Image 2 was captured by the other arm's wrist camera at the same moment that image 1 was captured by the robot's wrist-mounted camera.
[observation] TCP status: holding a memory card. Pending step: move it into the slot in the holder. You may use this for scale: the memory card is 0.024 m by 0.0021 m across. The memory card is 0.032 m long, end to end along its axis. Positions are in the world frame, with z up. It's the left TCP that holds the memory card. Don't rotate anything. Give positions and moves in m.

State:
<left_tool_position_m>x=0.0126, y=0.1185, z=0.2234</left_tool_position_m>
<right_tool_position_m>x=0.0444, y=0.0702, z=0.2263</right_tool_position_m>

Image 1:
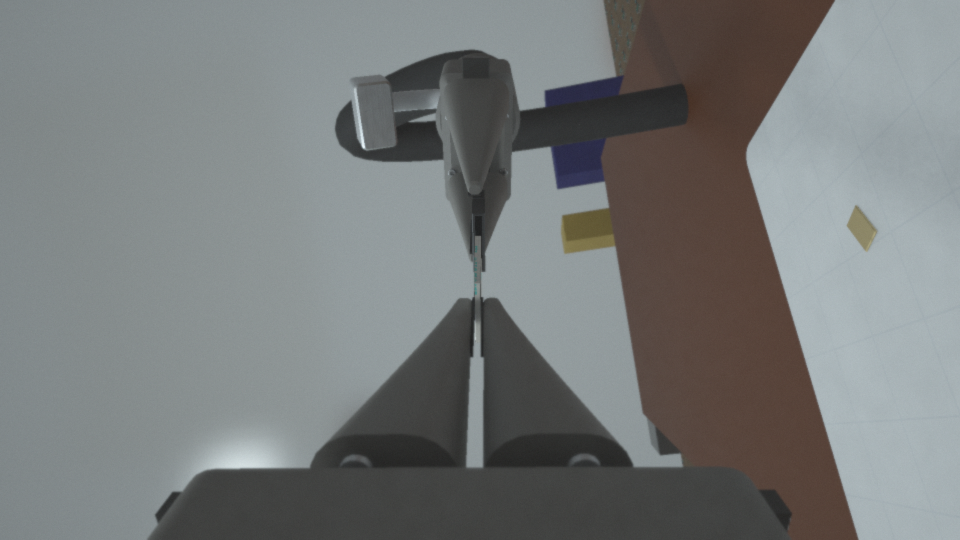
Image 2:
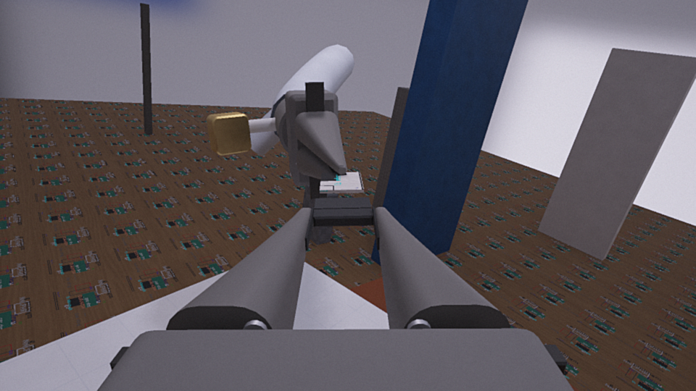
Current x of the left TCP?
0.0126
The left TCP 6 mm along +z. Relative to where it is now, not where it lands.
x=0.0000, y=0.0000, z=0.0060
